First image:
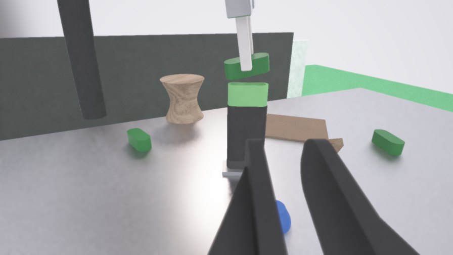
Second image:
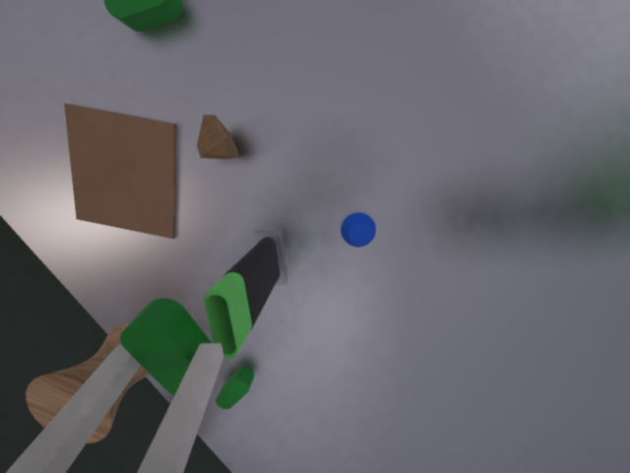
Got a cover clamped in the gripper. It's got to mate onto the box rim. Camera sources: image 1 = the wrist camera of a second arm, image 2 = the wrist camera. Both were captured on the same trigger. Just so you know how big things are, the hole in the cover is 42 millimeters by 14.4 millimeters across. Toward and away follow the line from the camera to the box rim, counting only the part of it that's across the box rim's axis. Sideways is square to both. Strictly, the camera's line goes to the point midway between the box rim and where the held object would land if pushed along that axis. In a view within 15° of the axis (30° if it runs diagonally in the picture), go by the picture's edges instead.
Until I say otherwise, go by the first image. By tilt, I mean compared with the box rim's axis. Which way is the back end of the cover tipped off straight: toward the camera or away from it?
The back end is tipped toward the camera.
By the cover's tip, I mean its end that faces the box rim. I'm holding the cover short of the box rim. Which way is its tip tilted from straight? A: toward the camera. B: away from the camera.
B
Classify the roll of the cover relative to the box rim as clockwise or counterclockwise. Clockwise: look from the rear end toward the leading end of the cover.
counterclockwise
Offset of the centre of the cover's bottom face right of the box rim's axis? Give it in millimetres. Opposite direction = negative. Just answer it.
-0.6
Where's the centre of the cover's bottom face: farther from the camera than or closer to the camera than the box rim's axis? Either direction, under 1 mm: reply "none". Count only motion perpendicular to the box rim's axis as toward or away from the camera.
farther
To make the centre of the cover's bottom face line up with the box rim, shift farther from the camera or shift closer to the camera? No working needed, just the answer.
closer
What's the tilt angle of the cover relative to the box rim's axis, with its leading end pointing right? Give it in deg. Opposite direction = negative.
+8
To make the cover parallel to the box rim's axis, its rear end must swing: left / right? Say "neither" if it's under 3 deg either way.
right
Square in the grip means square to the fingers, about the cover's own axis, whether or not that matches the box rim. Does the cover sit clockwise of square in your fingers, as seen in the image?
No
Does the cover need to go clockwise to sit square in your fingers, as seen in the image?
Yes
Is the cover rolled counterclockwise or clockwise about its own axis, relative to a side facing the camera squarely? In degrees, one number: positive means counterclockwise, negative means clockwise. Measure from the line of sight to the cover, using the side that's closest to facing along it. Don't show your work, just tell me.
+18
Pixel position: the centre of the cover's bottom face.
(248, 73)
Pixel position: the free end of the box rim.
(248, 83)
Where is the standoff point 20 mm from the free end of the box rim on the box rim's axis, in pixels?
(249, 63)
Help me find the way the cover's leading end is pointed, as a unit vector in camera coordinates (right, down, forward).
[0.14, 0.85, 0.50]
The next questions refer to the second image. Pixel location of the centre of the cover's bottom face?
(184, 335)
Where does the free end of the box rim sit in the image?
(221, 326)
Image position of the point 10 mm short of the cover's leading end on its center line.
(174, 352)
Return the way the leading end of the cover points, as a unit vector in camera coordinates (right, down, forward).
[-0.05, -0.39, 0.92]
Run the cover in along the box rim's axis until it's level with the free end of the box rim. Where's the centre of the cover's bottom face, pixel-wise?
(192, 326)
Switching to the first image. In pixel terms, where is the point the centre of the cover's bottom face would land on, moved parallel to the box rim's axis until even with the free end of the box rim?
(247, 80)
